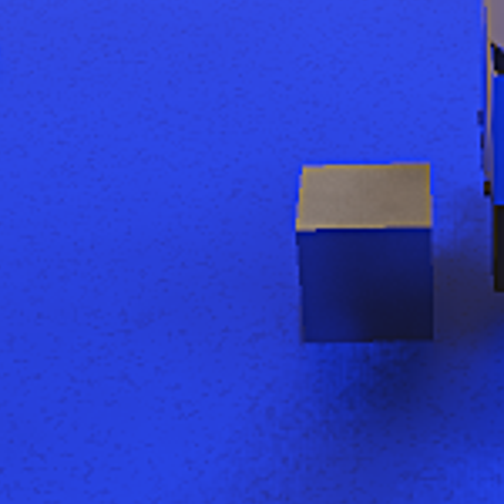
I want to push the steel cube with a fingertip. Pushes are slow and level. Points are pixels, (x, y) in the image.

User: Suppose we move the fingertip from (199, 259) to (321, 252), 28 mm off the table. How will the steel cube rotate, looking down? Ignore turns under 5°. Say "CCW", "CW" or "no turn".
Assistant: CCW
